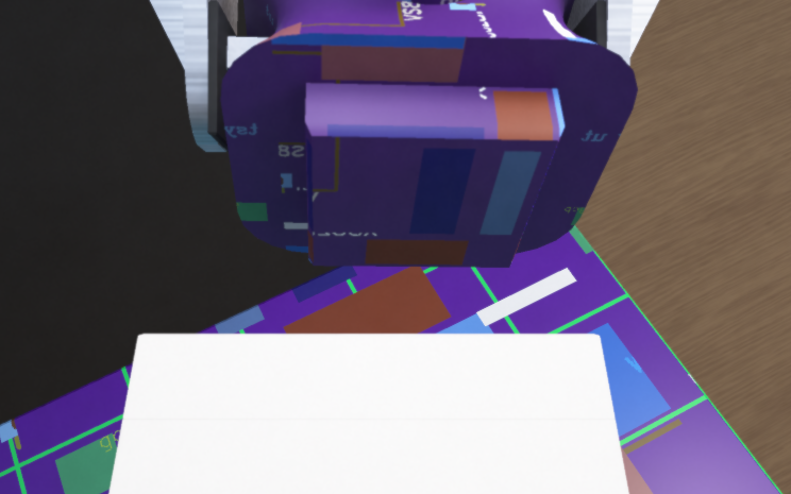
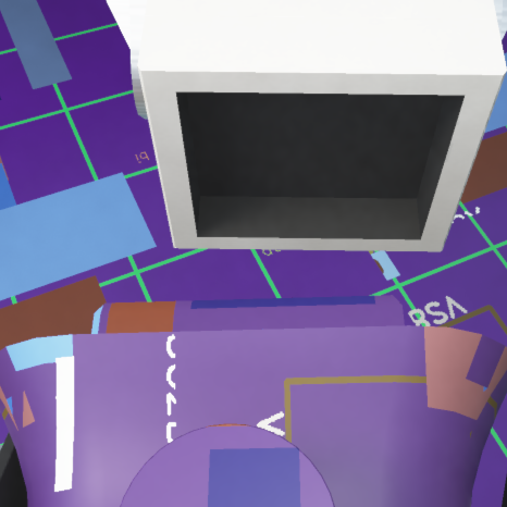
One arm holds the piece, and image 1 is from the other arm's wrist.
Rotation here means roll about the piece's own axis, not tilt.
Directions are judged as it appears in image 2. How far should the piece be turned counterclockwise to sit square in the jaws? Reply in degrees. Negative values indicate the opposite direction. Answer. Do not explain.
-3
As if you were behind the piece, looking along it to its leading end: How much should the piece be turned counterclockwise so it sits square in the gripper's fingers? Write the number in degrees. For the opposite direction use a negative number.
-3
